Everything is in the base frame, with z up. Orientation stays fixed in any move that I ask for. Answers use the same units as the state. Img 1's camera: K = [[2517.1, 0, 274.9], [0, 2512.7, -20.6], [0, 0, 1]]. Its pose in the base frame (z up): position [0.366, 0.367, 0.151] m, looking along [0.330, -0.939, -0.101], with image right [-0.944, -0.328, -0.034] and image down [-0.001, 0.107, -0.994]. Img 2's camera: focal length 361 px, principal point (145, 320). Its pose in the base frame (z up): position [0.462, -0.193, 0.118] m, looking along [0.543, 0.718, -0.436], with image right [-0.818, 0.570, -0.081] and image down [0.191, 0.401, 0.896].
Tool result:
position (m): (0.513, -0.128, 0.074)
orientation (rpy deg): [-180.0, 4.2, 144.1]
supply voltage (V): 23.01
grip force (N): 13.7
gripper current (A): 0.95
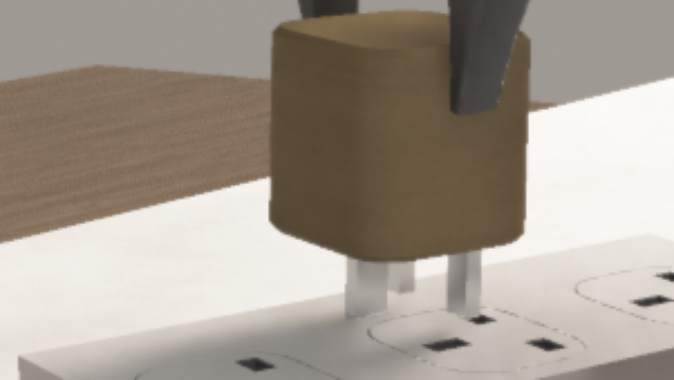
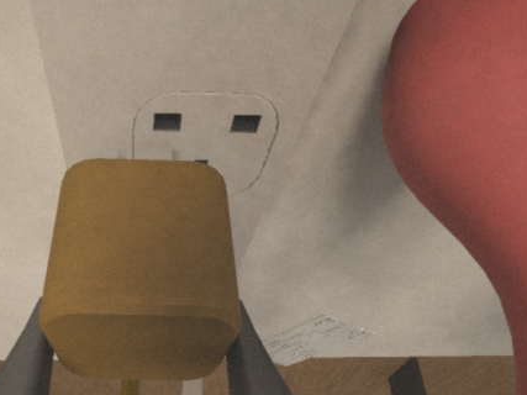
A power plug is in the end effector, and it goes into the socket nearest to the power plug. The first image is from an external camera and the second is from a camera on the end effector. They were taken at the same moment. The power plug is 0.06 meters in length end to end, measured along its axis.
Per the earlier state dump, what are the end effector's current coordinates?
(0.513, -0.128, 0.074)
